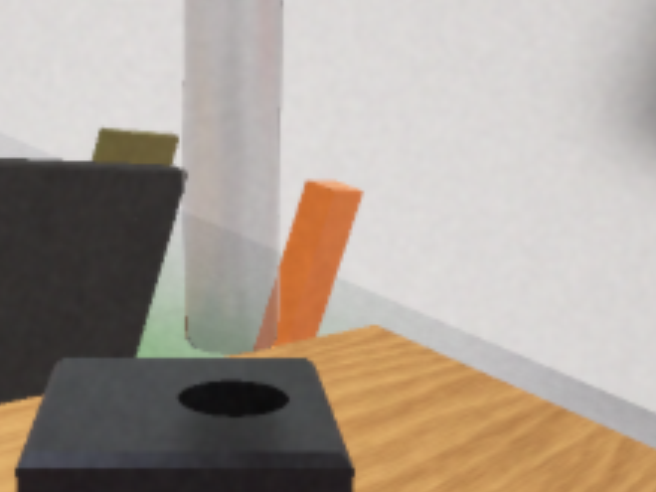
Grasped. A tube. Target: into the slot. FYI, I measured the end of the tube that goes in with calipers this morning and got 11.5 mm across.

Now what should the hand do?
It's lined up and straight, so guide it straight in.
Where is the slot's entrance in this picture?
[233, 397]
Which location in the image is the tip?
[231, 342]
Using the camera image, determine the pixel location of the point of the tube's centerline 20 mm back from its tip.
[231, 181]
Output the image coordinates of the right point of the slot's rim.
[288, 398]
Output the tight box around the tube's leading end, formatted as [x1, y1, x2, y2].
[189, 331, 273, 354]
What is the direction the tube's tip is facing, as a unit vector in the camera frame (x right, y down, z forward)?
[0.00, 0.98, 0.21]
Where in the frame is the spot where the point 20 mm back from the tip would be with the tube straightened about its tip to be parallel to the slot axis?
[232, 181]
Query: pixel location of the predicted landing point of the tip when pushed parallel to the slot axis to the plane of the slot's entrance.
[230, 397]
